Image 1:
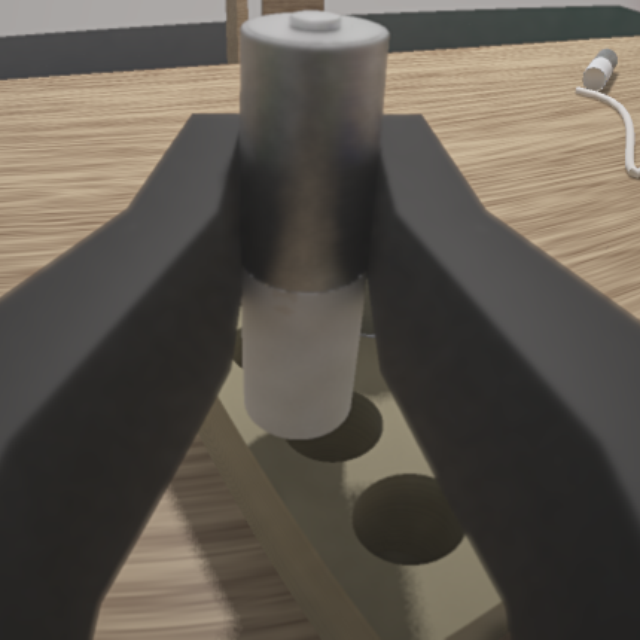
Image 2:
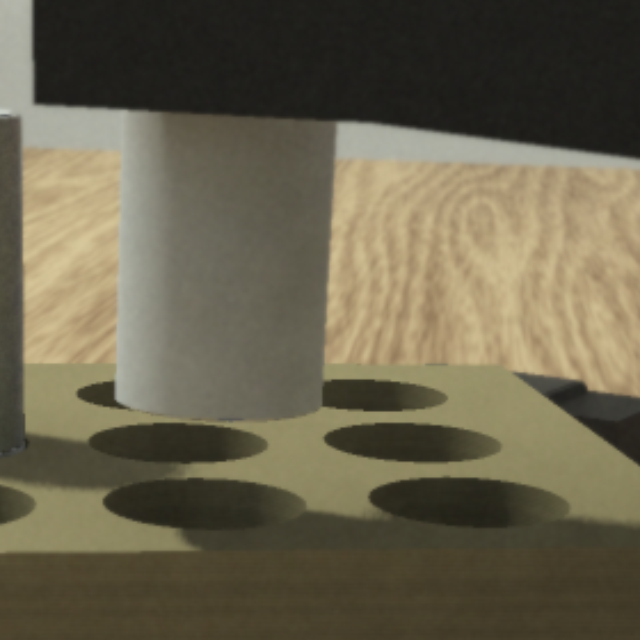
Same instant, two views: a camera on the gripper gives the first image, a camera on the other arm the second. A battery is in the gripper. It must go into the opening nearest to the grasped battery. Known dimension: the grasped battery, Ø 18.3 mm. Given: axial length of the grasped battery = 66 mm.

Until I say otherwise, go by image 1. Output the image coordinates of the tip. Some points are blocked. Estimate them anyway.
(297, 400)
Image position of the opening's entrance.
(332, 423)
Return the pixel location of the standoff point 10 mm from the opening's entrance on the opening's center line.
(334, 389)
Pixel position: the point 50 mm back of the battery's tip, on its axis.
(310, 138)
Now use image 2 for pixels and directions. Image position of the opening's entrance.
(204, 502)
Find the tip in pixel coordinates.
(218, 405)
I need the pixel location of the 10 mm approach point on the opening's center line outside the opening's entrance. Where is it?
(207, 397)
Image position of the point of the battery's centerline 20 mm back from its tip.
(227, 173)
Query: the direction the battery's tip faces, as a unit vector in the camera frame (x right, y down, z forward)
[-0.04, 0.95, 0.30]
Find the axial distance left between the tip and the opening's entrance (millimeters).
11 mm
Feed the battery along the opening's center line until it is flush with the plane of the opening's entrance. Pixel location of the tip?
(215, 523)
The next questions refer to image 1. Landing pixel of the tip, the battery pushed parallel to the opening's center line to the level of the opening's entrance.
(297, 437)
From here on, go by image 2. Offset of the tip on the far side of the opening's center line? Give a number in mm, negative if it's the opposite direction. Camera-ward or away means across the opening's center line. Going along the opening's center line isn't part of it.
-7
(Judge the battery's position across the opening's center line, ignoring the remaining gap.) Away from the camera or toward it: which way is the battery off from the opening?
toward
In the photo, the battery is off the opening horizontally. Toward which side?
The right side
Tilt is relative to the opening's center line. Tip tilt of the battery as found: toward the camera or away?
As found, the tip is tilted 2° toward the camera.
